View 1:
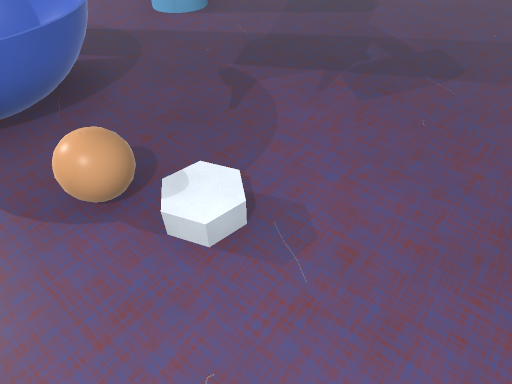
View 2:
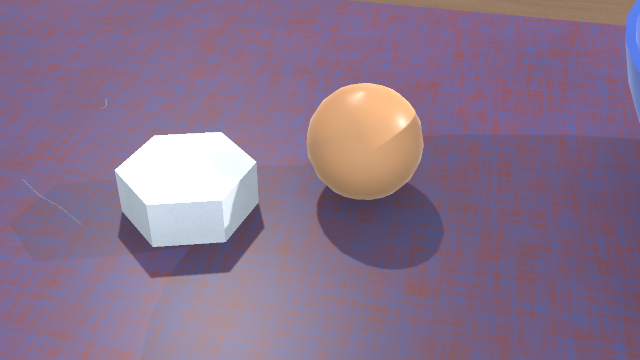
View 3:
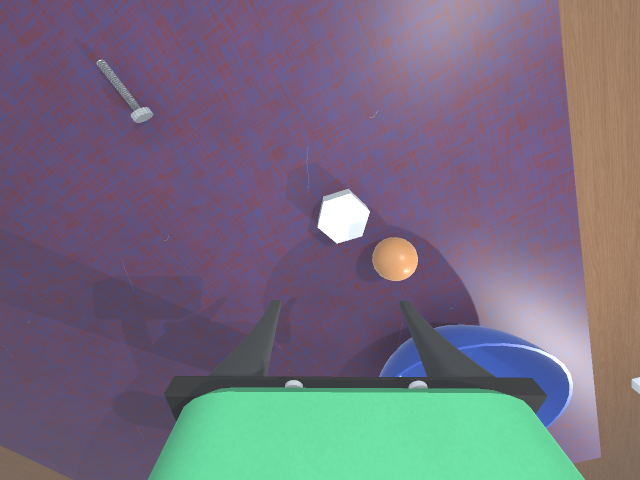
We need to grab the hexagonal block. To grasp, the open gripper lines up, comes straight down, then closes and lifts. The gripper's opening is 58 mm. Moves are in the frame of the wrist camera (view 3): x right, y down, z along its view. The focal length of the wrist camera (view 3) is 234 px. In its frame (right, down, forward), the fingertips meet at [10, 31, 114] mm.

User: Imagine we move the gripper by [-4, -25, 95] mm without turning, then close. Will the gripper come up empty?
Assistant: Yes

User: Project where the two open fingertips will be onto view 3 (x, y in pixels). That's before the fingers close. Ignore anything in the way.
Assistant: [294, 245] and [358, 246]

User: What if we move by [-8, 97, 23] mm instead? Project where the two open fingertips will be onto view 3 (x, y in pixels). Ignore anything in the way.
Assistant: [273, 456] and [371, 457]

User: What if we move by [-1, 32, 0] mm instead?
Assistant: [279, 369] and [397, 369]

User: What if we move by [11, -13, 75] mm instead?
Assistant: [309, 262] and [381, 262]

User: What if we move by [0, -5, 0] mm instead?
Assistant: [280, 292] and [399, 292]
